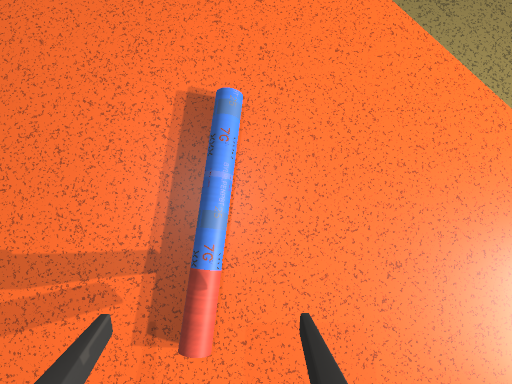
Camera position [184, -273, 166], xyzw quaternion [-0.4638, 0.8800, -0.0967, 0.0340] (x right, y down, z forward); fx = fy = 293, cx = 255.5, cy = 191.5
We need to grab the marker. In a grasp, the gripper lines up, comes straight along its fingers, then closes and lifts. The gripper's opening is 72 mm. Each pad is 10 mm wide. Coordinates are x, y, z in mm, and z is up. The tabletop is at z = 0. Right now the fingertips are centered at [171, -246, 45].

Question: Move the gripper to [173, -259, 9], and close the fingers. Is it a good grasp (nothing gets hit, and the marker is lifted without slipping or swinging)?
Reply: Yes.
